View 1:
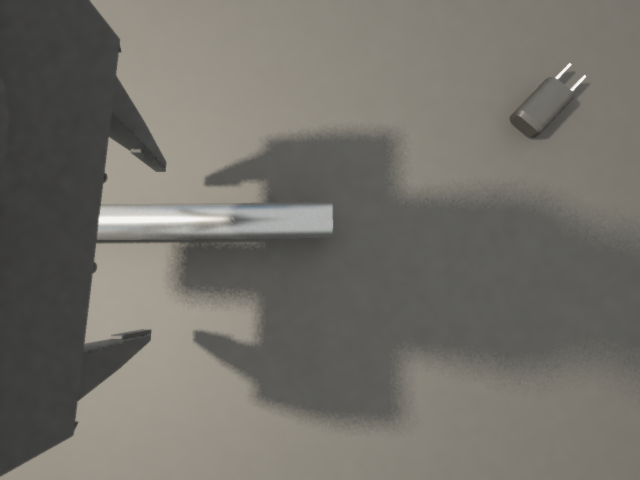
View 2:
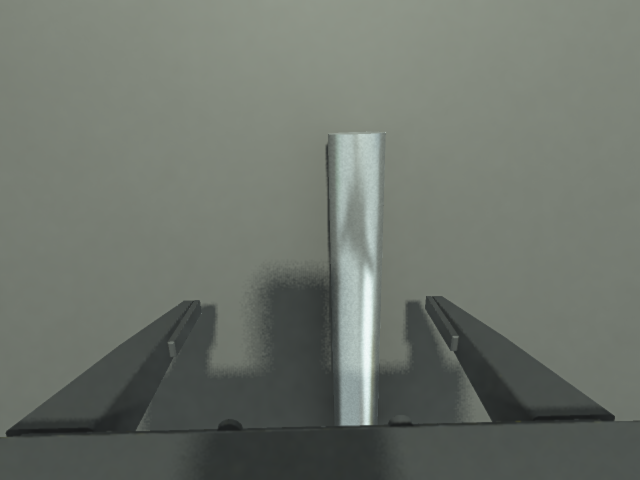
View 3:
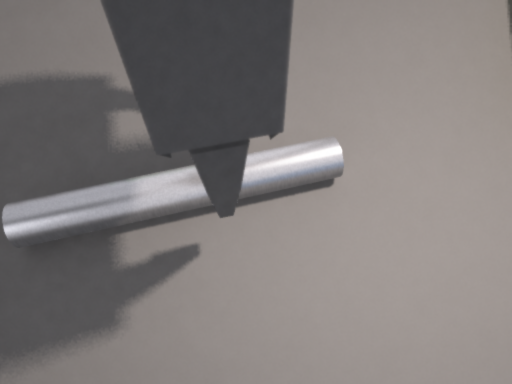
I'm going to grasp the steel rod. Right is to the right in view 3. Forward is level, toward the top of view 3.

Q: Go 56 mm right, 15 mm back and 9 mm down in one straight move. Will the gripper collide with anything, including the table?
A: No.
